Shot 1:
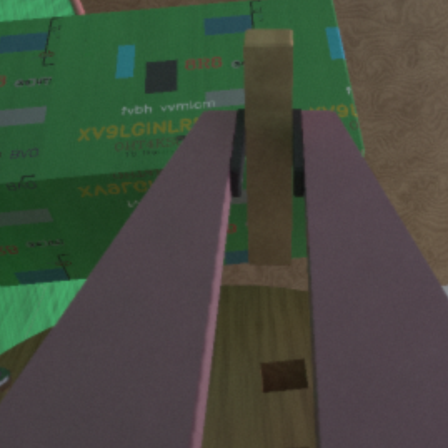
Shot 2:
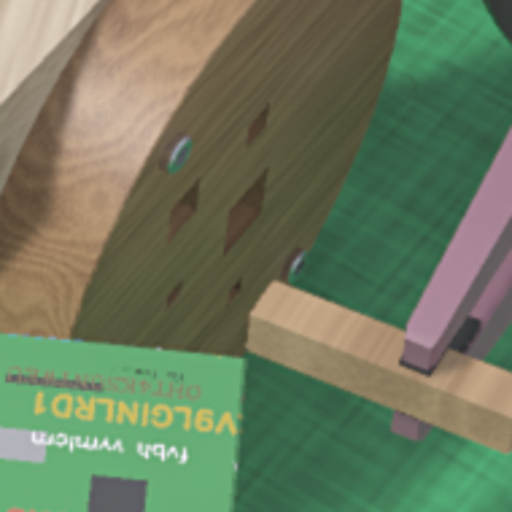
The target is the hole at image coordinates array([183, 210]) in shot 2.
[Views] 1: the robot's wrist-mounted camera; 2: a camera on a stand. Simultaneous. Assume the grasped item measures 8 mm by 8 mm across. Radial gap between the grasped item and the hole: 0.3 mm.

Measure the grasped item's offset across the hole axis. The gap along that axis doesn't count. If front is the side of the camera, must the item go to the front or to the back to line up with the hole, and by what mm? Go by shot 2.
To the back, 5.4 mm.
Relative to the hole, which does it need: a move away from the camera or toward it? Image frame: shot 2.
away
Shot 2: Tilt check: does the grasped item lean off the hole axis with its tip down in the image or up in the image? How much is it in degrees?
7° down
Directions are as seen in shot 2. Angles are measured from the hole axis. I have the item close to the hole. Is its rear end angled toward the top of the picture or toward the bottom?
Top
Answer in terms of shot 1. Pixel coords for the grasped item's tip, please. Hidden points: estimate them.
(270, 253)
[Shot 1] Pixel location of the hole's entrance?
(283, 375)
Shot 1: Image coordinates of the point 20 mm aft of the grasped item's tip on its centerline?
(269, 160)
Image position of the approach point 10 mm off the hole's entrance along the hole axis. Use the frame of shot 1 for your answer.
(279, 329)
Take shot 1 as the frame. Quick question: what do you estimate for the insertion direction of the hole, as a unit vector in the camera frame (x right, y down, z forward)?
[0.07, 0.94, 0.33]
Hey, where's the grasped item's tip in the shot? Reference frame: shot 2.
(259, 314)
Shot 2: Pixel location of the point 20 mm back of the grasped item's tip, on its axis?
(379, 362)
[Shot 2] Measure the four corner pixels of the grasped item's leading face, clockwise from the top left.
(272, 279), (268, 315), (245, 349), (248, 314)
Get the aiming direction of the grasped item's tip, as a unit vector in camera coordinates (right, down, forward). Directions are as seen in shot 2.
[-0.87, -0.38, 0.31]
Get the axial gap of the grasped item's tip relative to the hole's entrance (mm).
20.3
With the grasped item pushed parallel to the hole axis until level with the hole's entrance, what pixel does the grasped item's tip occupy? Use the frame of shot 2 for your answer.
(147, 252)
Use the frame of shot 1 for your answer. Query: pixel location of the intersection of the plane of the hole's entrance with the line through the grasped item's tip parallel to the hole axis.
(278, 343)
